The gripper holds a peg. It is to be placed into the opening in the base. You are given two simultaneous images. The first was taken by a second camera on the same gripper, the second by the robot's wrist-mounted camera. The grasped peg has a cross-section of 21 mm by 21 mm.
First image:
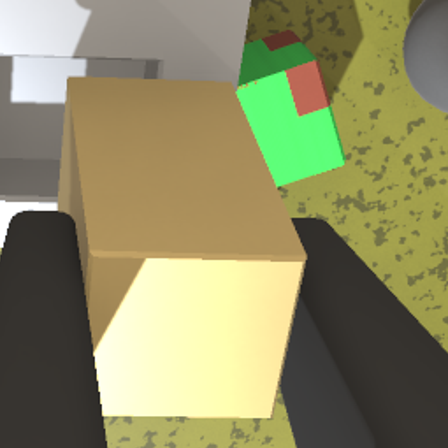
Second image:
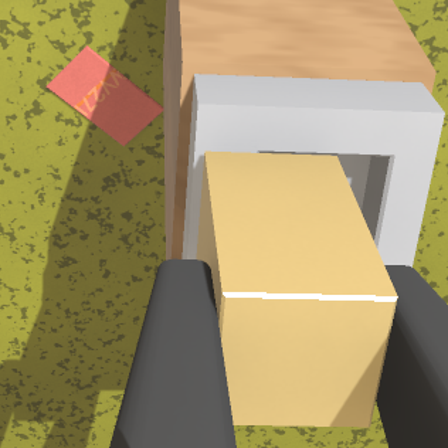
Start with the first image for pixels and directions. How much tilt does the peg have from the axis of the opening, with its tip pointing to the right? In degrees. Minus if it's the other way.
0.0

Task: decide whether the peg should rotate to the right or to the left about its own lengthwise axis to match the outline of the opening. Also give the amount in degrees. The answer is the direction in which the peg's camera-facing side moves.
left, 0.2°

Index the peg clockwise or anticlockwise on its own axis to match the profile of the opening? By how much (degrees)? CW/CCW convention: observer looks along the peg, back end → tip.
anticlockwise, 0.2°

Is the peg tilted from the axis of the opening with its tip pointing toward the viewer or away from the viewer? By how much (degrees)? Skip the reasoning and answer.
0.0°

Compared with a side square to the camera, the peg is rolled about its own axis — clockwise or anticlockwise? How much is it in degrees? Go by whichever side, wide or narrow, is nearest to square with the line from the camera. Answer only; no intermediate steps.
clockwise, 16.9°

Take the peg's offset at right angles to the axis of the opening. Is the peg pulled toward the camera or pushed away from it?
pushed

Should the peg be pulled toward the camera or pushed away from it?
pulled
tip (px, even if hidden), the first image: [141, 147]
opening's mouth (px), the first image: [71, 132]
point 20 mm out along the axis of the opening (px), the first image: [81, 222]
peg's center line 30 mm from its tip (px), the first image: [176, 298]
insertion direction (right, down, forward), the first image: [-0.03, -0.43, 0.90]
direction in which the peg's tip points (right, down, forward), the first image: [-0.03, -0.43, 0.90]
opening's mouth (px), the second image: [317, 212]
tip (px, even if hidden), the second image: [264, 209]
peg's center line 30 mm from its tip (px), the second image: [292, 330]
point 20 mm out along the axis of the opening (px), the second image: [342, 286]
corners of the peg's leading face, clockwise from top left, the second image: [206, 152], [333, 156], [317, 261], [198, 258]
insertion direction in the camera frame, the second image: [-0.03, -0.43, 0.90]
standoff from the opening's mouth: 1.4 mm
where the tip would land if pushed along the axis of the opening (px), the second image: [263, 204]
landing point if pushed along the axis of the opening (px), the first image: [139, 142]

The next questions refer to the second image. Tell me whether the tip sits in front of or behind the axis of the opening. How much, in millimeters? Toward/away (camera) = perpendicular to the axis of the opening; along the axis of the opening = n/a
in front, 4.3 mm

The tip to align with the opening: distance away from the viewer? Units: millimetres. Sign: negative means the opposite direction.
4.3
